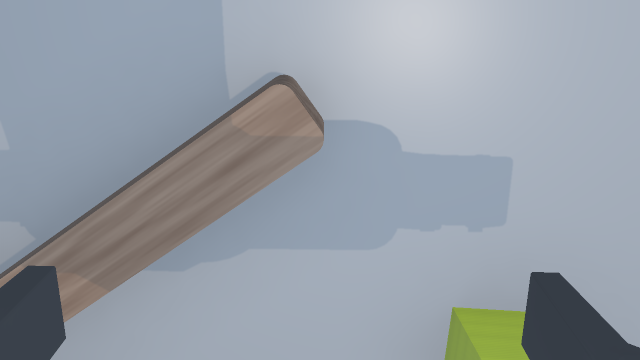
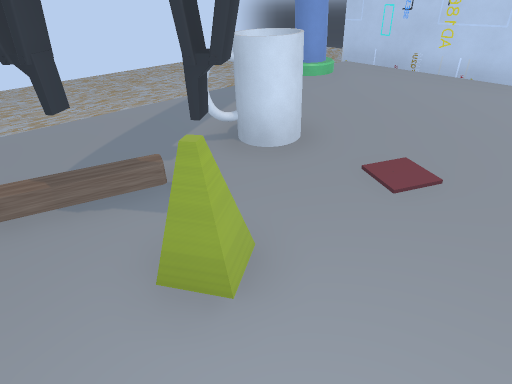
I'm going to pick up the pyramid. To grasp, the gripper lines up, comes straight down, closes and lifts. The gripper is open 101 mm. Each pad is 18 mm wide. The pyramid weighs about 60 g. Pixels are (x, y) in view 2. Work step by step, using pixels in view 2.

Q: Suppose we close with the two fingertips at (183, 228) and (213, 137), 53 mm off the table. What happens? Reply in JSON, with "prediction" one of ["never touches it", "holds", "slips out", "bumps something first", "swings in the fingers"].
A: Way in: clear.
The fingers overlap it by 26 mm from their tips.
Width at the pads: 22 mm
Once gripped, the pads press on it about 15° from head-on.
Weight: about 60 g
Center of mass: (204, 230), 0 mm horizontally from the middle of where it's gripped
The pads can hold that.
Answer: {"prediction": "holds"}
